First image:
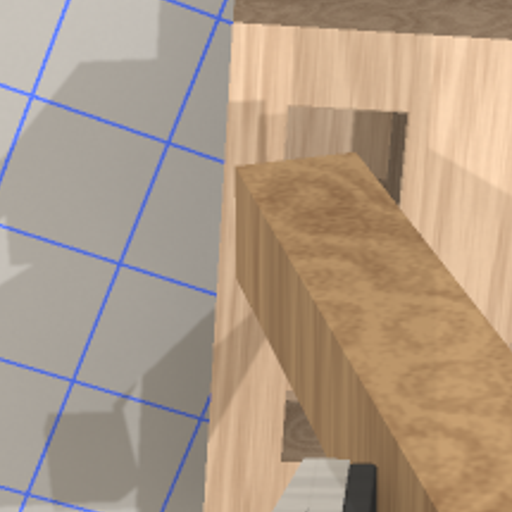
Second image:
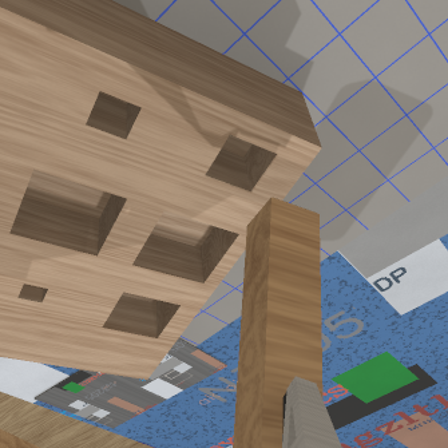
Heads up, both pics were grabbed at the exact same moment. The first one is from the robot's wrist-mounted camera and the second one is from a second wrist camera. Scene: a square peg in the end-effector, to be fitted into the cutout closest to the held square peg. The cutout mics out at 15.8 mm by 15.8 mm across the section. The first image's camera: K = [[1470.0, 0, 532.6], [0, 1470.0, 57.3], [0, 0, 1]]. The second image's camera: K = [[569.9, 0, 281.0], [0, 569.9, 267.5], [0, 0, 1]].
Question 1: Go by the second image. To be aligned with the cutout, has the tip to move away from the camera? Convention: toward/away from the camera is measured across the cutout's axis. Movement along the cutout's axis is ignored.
Yes
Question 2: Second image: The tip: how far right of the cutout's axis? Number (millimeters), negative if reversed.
+8.1
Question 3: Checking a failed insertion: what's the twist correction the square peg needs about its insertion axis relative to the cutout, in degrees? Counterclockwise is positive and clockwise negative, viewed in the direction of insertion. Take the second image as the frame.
-4°
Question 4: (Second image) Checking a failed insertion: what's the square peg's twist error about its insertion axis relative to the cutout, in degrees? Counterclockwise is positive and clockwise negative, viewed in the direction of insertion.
4°
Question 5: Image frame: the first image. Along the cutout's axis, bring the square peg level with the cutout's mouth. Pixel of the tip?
(289, 134)
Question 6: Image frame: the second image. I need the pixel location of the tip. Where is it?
(282, 217)
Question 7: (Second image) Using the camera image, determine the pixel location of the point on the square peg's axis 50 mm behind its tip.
(278, 404)
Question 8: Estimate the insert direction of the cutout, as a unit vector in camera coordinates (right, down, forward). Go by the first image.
[-0.18, -0.26, 0.95]
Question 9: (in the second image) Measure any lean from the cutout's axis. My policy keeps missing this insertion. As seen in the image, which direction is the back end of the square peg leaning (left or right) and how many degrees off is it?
Left, 12 degrees
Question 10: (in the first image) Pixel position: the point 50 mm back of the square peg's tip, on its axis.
(449, 456)
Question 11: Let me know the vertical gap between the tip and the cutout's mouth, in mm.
28.5 mm
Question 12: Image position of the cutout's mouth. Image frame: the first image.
(344, 166)
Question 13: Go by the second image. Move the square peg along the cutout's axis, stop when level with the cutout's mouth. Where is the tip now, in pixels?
(266, 151)
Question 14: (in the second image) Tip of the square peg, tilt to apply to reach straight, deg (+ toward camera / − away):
-8°
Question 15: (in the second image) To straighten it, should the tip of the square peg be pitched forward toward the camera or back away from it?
The tip should be pitched back away from the camera.
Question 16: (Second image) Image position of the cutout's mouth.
(241, 165)
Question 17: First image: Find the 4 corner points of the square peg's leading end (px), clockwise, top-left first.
(241, 169), (345, 157), (343, 251), (242, 265)
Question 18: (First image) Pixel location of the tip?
(293, 211)
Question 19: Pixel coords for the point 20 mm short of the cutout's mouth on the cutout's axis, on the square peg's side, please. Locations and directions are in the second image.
(250, 210)
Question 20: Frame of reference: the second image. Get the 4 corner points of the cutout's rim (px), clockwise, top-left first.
(230, 135), (277, 154), (250, 192), (205, 175)
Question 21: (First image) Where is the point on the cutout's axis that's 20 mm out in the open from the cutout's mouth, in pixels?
(353, 221)
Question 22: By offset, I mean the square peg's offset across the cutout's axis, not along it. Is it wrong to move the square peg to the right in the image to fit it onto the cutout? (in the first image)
No
